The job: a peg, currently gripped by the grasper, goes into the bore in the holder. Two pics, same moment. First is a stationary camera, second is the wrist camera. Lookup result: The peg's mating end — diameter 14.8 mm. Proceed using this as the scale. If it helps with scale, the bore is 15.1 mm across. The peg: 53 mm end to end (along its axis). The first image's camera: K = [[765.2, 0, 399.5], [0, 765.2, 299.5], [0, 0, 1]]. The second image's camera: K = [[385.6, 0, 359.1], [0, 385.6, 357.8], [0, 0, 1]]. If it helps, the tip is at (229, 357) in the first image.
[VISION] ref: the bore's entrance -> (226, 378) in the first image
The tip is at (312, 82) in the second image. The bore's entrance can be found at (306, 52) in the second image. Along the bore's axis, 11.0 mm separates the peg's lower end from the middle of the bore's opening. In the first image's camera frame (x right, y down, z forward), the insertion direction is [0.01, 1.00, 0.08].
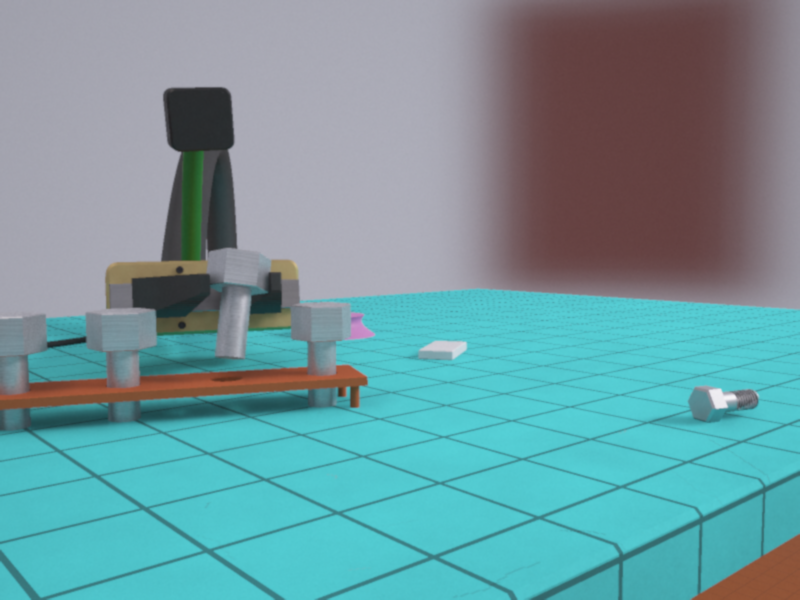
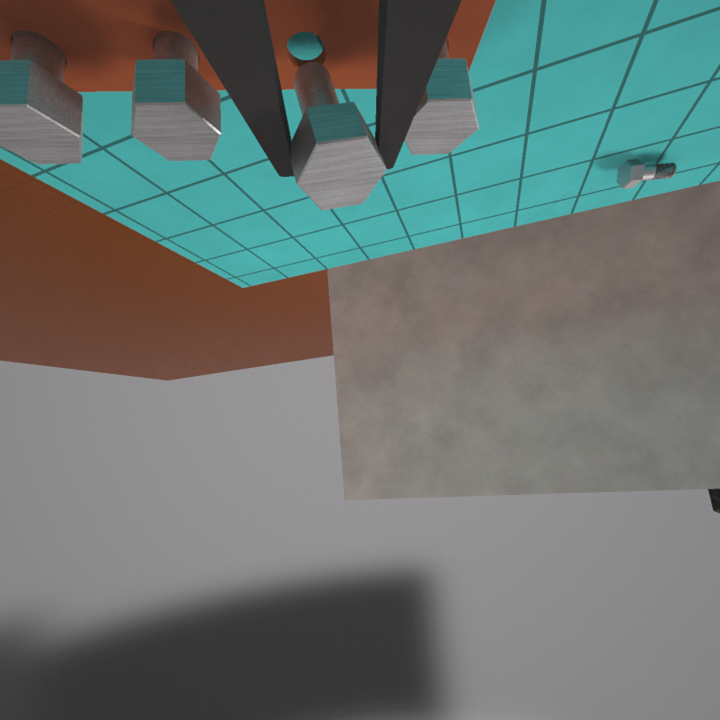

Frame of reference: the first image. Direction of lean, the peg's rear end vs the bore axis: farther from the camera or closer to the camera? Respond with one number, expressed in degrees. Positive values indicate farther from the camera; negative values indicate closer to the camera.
14

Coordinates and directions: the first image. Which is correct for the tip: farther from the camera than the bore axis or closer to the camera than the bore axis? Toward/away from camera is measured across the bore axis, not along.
closer

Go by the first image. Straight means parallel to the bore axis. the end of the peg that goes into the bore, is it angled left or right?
left

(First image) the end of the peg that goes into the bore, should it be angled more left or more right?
right

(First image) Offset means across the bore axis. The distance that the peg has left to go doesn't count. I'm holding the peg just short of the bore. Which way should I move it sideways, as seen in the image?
Left.

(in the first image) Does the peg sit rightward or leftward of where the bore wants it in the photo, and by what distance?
Rightward, 1.8 mm
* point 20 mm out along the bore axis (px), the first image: (225, 339)
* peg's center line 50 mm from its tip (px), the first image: (240, 260)
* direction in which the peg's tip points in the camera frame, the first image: [-0.06, 0.98, -0.18]
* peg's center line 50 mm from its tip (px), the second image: (340, 171)
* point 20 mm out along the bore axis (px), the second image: (309, 95)
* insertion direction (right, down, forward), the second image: [-0.09, -0.98, 0.18]
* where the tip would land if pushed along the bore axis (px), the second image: (310, 59)
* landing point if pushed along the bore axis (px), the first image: (230, 379)
